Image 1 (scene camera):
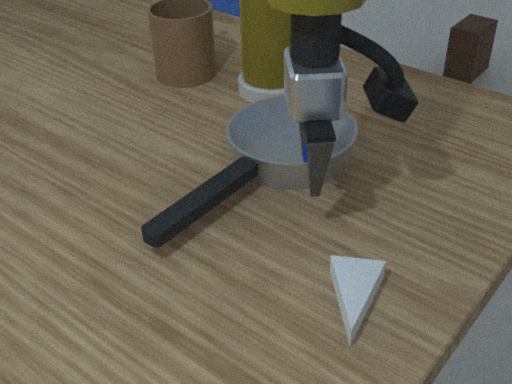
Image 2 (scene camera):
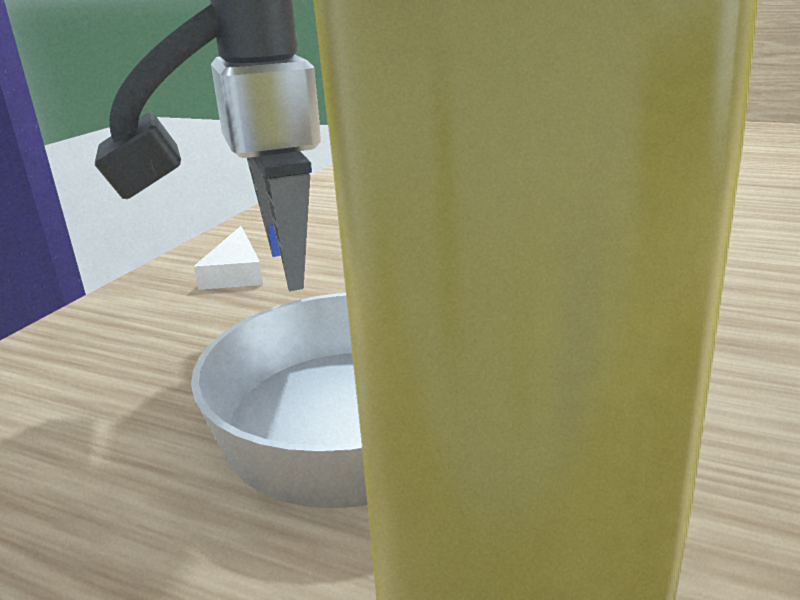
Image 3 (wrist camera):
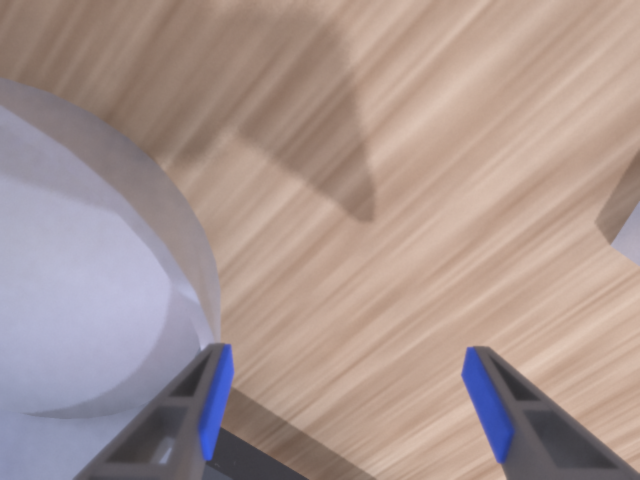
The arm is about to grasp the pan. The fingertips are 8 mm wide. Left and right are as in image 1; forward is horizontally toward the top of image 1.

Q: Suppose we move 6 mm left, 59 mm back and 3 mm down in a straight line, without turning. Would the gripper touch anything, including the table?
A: No.
